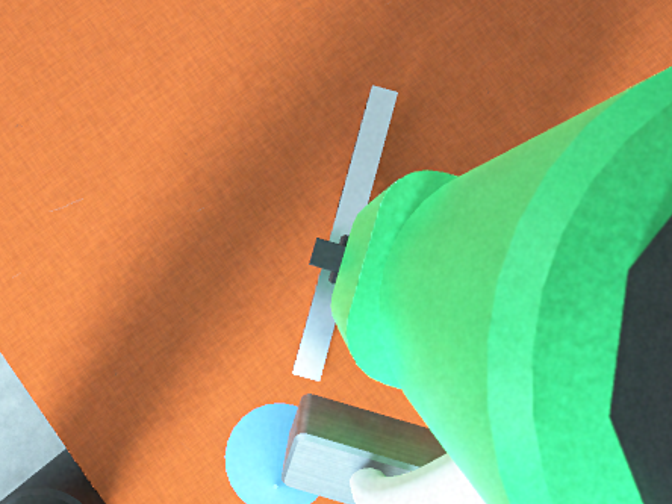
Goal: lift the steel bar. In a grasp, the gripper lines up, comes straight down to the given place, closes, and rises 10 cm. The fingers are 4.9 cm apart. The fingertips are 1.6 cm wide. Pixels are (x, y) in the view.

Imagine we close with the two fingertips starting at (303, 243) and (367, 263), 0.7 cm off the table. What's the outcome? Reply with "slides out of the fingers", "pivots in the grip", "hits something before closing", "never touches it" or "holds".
holds
